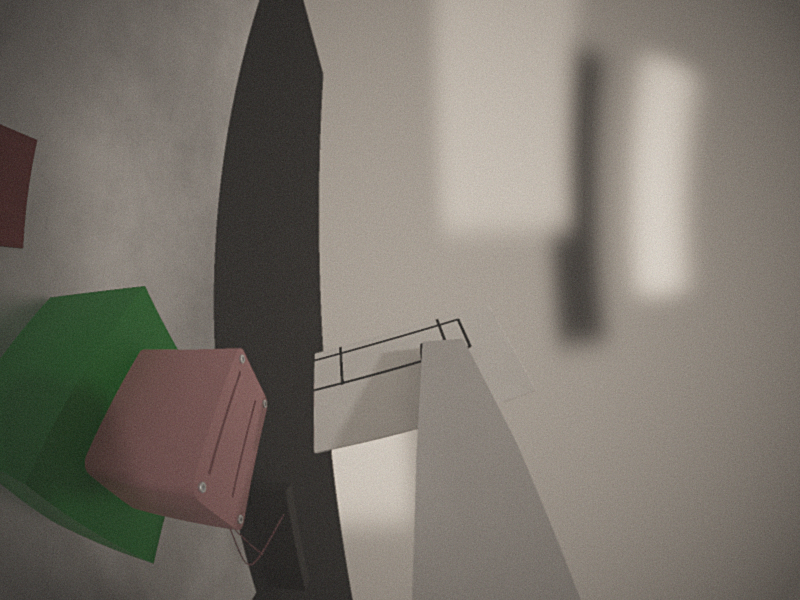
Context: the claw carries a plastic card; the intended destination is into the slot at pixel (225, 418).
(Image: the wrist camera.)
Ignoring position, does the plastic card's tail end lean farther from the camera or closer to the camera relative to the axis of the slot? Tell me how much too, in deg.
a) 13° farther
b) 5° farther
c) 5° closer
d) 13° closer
c
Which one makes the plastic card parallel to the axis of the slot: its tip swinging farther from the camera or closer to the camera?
Closer
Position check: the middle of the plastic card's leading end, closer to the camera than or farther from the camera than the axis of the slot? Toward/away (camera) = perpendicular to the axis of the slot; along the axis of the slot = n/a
Farther
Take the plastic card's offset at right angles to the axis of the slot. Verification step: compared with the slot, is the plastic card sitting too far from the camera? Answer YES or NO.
YES
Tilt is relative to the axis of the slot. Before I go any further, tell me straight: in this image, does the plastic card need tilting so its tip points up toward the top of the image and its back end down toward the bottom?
Yes
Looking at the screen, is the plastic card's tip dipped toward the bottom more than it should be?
Yes
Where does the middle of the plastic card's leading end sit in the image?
(314, 398)
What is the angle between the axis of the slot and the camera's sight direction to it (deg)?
61°
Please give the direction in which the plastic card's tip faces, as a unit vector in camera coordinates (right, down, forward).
[-0.96, 0.28, 0.01]
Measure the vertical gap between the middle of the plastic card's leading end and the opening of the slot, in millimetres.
40 mm
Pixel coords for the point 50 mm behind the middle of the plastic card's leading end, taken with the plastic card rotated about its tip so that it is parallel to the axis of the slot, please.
(431, 392)
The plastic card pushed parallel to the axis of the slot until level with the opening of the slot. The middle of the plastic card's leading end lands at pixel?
(232, 398)
